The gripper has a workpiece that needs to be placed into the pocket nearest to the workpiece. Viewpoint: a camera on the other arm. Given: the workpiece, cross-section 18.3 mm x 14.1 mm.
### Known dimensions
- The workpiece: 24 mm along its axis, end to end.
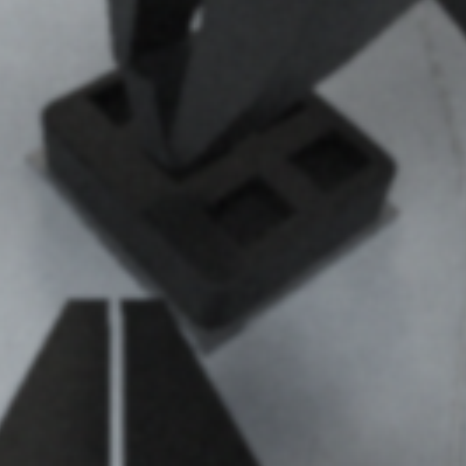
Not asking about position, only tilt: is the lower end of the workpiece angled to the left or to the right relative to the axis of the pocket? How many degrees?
Right, 13.4°
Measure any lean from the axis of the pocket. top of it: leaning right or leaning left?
left
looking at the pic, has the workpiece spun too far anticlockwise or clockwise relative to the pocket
clockwise
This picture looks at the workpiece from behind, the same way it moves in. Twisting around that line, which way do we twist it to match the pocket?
Counterclockwise.
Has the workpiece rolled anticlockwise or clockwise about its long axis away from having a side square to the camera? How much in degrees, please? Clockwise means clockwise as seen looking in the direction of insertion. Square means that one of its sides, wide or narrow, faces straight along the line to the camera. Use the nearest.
Anticlockwise, 26.7°
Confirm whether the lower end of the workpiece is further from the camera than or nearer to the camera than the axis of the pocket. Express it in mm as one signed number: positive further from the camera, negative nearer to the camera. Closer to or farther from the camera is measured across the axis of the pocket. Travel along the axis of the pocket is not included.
-6.9
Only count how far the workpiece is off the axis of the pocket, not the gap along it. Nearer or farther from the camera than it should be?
nearer
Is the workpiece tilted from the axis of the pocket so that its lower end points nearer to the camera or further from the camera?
Nearer
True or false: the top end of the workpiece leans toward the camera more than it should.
False
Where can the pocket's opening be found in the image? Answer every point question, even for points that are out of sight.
(186, 149)
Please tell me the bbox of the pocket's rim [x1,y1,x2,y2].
[139, 117, 233, 185]
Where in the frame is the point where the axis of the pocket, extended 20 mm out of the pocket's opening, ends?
(191, 95)
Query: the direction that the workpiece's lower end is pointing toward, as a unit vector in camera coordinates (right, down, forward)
[0.20, 0.67, 0.72]
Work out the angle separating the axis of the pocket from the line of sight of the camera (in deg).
42.0°
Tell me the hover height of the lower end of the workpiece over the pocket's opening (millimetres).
9.9 mm
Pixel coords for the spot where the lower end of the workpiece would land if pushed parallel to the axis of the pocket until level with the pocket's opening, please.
(184, 169)
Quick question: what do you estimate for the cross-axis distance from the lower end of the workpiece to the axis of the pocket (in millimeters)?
6.9 mm
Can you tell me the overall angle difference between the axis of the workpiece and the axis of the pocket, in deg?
18.6°
